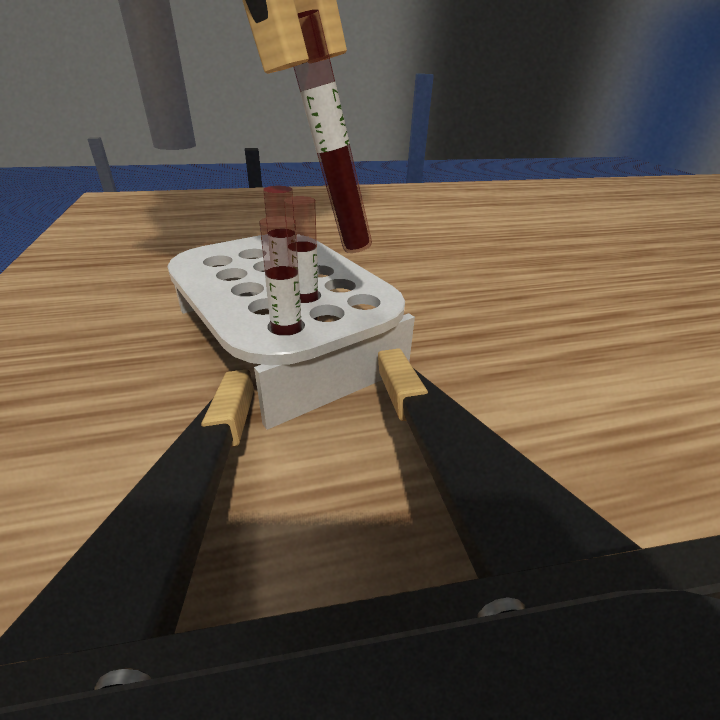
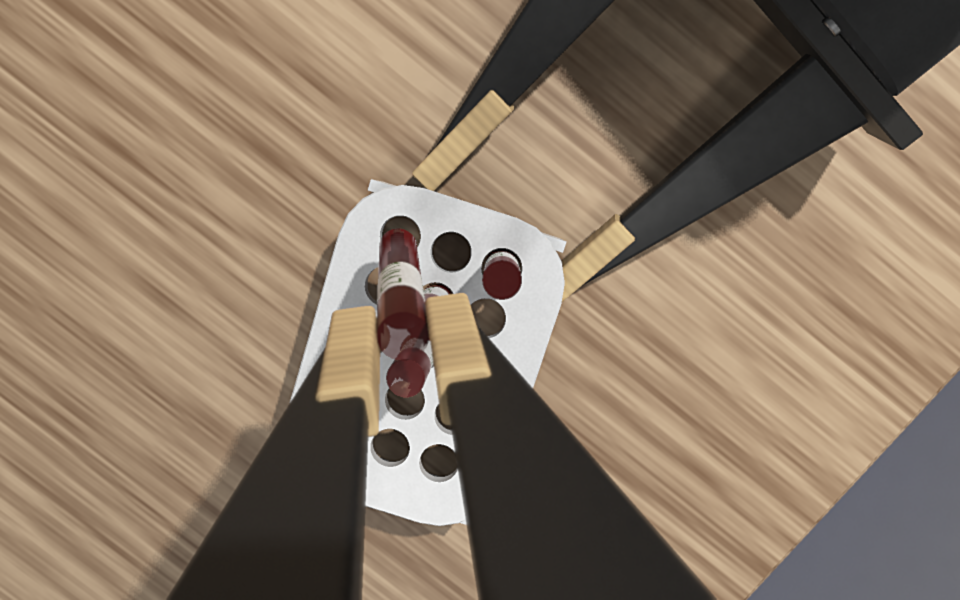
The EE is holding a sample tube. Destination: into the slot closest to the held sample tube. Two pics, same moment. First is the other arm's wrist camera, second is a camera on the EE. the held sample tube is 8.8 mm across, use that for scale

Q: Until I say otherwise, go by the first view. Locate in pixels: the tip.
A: (358, 247)
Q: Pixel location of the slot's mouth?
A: (363, 301)
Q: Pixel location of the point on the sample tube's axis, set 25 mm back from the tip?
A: (335, 157)
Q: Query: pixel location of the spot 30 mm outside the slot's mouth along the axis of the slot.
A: (367, 206)
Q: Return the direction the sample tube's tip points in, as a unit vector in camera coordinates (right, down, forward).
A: [0.24, 0.80, 0.55]
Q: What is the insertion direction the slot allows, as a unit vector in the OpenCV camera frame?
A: [-0.03, 0.81, 0.58]
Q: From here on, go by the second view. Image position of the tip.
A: (398, 245)
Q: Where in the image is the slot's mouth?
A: (400, 236)
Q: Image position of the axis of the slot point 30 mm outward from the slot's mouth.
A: (382, 241)
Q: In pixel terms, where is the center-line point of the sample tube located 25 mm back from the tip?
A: (399, 279)
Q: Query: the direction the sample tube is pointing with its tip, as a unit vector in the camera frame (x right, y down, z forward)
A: [-0.12, -0.35, 0.93]
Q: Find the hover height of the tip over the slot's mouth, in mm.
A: 18.2
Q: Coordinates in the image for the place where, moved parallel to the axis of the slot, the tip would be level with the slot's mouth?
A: (407, 241)
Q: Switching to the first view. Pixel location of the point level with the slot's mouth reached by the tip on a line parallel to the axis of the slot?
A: (356, 302)
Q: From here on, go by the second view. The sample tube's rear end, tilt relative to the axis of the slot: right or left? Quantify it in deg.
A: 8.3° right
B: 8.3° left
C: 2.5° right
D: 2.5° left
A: A
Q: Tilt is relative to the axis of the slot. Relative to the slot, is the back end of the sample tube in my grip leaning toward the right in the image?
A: Yes
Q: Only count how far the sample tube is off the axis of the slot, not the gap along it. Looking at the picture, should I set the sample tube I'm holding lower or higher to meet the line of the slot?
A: higher
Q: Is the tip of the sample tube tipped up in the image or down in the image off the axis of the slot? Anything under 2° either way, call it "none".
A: up
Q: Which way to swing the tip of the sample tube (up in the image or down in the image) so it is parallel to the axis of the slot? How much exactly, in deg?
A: 13.0° down
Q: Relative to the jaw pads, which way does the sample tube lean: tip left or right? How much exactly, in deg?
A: 0.0°
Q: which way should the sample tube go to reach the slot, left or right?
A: left
